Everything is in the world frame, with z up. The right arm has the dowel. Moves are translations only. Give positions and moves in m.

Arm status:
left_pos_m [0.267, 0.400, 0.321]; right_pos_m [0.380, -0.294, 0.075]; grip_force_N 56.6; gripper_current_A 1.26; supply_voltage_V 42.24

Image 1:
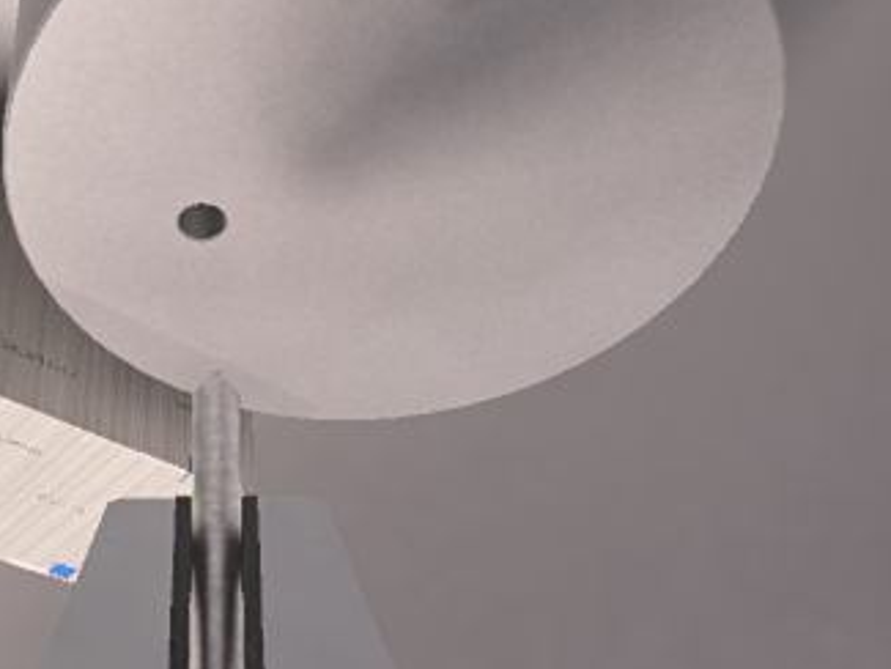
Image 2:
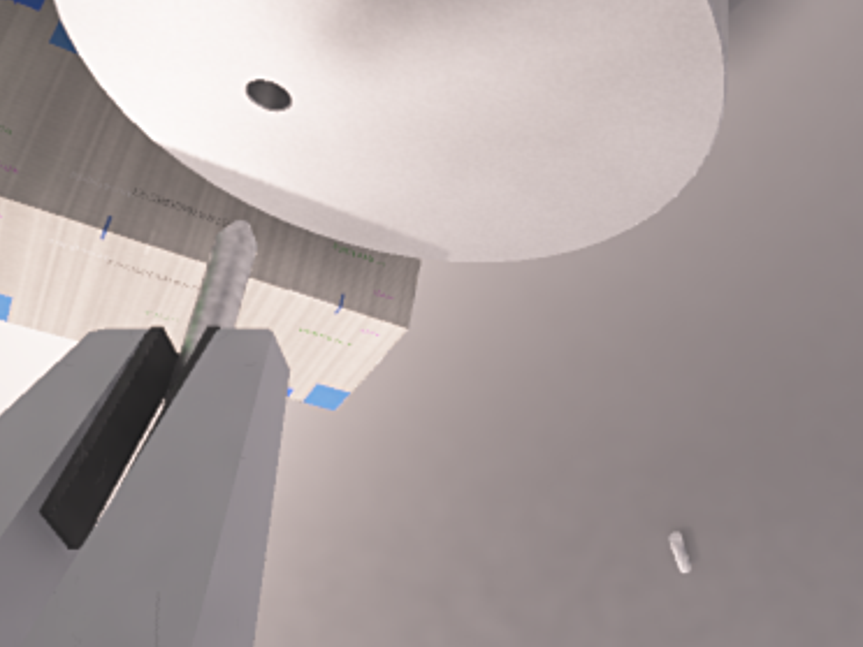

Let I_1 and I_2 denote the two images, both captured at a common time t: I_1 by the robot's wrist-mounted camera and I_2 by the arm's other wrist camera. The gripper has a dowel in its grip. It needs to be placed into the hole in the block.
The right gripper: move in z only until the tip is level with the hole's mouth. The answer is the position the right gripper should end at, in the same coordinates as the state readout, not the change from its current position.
[0.380, -0.294, 0.052]
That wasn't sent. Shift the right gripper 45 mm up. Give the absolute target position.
[0.380, -0.294, 0.120]
